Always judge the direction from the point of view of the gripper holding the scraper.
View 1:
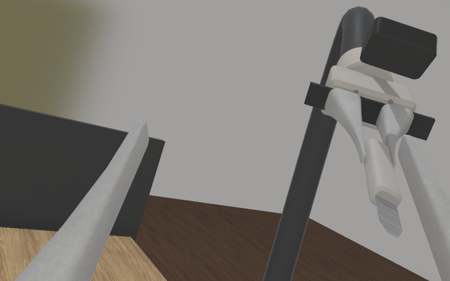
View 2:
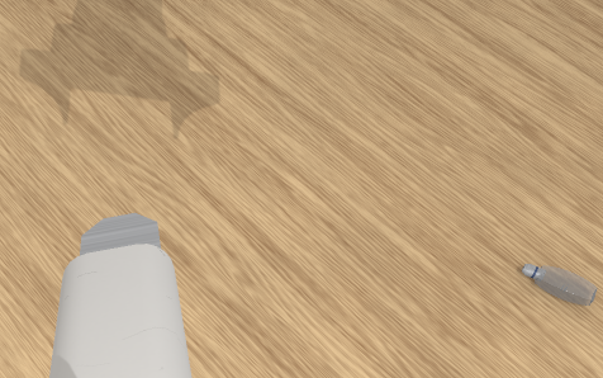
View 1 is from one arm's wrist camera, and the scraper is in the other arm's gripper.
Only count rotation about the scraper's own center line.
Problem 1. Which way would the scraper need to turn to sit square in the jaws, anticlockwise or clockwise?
clockwise
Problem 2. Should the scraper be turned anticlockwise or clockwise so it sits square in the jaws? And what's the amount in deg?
13.4 degrees clockwise
